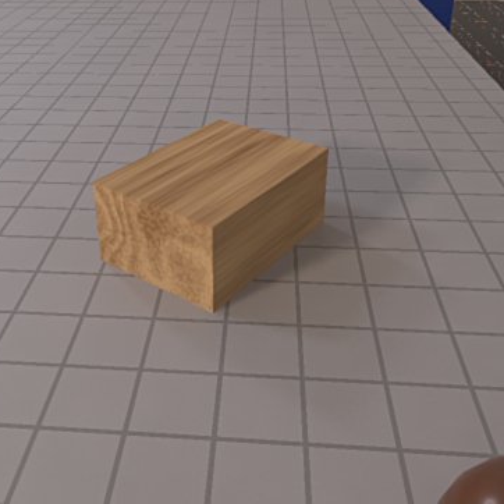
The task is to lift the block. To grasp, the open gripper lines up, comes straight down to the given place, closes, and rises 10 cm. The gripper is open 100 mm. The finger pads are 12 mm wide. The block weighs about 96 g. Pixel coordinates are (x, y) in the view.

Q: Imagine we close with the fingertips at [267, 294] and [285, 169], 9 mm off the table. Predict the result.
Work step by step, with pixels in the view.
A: Way in: clear.
The fingers overlap it by 26 mm from their tips.
They meet a corner or a slope.
That's too steep for friction to hold.
Answer: It slips out as the fingers close.
